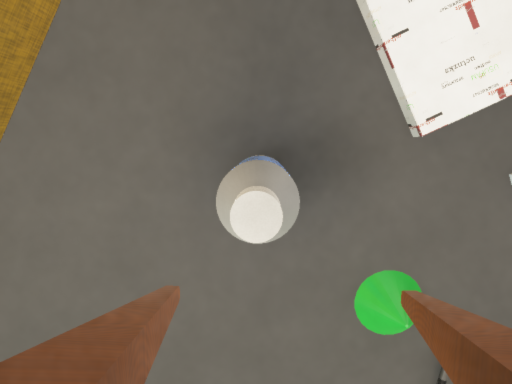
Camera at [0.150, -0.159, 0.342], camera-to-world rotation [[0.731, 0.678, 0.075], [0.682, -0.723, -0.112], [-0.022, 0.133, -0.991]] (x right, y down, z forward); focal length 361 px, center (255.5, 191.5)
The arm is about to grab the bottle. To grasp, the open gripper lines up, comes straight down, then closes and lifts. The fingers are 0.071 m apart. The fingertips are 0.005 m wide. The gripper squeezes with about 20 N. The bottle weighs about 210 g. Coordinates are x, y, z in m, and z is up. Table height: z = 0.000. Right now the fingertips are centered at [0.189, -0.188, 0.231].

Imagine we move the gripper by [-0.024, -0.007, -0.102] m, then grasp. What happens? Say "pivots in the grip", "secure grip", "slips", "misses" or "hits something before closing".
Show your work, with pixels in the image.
Open fingertips: [182, 205] and [300, 207]
Their height above the table: 0.129 m
Way in: clear.
The fingers overlap it by 0.026 m from their tips.
Width at the pads: 0.031 m
Once gripped, the pads press on it about 15° from head-on.
Weight: about 210 g
Center of mass: [258, 193], 0.001 m horizontally from the middle of where it's gripped
The pads can hold that.
Answer: secure grip

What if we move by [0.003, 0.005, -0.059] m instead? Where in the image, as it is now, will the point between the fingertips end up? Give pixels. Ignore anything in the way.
[292, 241]

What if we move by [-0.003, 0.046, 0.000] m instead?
[386, 182]
